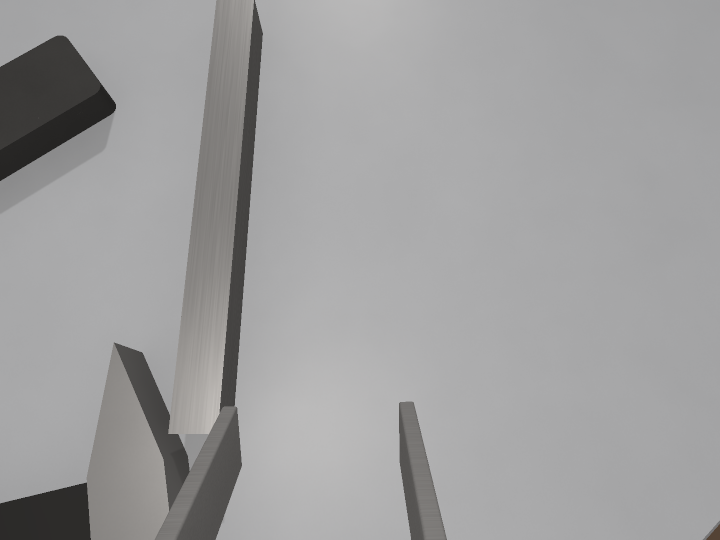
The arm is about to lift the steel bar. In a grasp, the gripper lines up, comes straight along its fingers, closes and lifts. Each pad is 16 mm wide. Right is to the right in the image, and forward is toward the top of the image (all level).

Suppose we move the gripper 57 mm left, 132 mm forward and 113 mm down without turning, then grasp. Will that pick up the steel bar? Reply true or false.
true
